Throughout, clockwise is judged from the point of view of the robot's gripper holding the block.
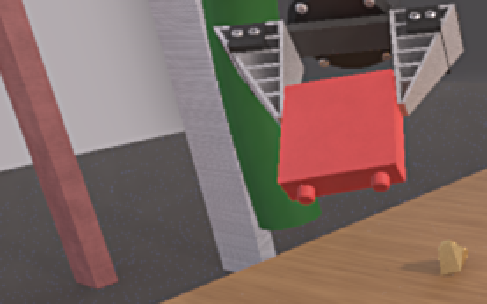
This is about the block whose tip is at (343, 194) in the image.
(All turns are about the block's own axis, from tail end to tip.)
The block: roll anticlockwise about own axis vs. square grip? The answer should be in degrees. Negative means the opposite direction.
-4
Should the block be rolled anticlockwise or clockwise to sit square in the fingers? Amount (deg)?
4 deg anticlockwise
